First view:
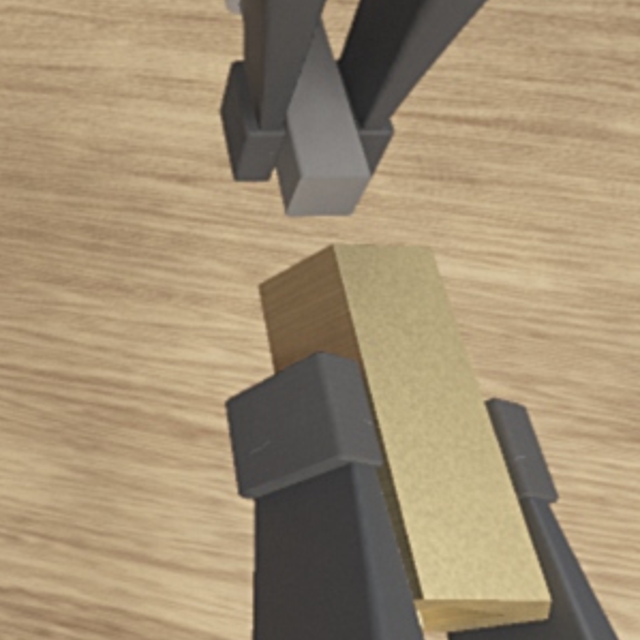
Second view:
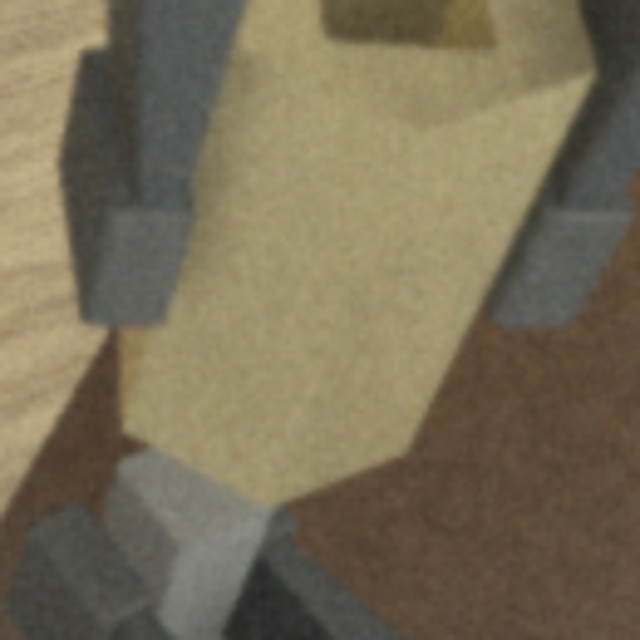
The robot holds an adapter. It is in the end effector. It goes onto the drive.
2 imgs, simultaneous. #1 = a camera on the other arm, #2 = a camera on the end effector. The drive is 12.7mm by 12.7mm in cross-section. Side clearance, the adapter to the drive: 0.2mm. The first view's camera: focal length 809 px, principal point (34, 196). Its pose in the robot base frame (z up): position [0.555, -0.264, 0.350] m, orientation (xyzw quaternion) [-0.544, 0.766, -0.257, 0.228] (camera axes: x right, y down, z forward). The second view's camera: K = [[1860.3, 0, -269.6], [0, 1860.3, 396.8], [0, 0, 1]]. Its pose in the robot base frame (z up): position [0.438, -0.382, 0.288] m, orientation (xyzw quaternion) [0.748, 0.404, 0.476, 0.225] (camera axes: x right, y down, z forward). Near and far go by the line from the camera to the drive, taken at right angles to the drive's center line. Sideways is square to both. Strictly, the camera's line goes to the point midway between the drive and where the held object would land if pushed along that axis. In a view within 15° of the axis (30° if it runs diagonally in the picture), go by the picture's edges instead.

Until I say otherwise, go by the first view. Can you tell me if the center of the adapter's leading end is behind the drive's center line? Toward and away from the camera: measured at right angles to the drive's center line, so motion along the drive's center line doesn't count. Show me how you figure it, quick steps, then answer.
The first view: leading end at (348, 286), drive at (327, 197)
The second view: leading end at (256, 380), drive at (196, 483)
Let g be the gap along the axis, d the offset away from the first view's camera, and s the offset to the right in the first view
s ≈ -0.4 mm
In the first view it looks 15.4 mm out along the axis: 0.84 g + 0.55 d = 15.4
In the second view it looks 2.1 mm across the axis (right is positive): -0.97 d - 0.24 s = 2.1
Solving: g = 19.7 mm, d = -2.1 mm
So: No
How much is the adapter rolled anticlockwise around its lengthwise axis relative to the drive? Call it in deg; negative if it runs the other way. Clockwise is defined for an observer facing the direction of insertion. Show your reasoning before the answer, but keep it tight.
Across its leading end, its midline runs from (281, 319) to (425, 248)
Matched to the drive, that would run from (323, 325) to (376, 239)
So it's rolled about 35° clockwise
So: -35
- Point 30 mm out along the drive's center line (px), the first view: (366, 347)
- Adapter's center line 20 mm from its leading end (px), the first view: (377, 400)
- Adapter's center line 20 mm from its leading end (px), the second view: (306, 246)
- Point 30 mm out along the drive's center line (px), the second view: (259, 306)
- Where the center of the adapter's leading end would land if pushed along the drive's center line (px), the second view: (215, 491)
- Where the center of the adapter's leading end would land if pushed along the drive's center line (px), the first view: (323, 191)
